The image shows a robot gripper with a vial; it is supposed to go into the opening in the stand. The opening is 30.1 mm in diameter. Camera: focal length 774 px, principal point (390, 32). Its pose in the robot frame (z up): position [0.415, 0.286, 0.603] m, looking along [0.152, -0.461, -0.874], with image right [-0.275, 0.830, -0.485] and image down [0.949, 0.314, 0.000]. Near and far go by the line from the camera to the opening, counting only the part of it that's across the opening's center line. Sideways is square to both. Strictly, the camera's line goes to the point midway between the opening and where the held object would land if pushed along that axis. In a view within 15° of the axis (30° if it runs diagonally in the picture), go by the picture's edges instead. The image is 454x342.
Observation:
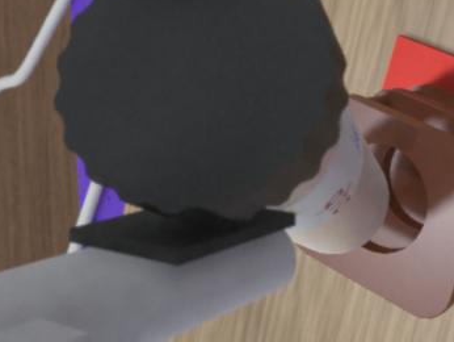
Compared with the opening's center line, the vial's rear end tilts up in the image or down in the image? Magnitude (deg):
10° up
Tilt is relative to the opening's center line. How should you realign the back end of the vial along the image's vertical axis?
Tilt it down
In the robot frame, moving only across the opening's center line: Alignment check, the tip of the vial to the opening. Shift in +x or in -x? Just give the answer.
+x
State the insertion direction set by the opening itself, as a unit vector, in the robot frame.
[0.00, 0.00, -1.00]
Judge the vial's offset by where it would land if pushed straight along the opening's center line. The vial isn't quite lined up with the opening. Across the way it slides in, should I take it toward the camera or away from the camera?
toward
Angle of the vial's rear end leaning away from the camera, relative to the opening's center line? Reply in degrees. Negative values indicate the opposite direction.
-29
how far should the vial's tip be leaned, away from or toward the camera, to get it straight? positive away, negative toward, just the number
-29°
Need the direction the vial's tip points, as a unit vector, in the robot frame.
[0.44, -0.25, -0.86]
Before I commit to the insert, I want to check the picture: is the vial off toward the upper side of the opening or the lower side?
It's off toward the upper side in the picture.
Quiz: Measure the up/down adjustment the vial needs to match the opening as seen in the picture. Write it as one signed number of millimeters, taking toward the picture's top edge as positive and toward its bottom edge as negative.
-4 mm
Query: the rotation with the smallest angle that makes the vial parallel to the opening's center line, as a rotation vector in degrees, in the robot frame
[15, 27, 0]
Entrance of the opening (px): (378, 198)
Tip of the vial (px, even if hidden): (335, 198)
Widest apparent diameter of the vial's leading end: 99 px
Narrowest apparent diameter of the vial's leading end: 95 px
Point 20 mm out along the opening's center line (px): (338, 213)
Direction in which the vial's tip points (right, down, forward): [0.09, 0.34, 0.94]
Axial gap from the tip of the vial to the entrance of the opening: 17 mm
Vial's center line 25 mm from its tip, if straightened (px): (275, 218)
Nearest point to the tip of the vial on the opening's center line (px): (345, 210)
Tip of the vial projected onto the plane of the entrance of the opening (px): (369, 186)
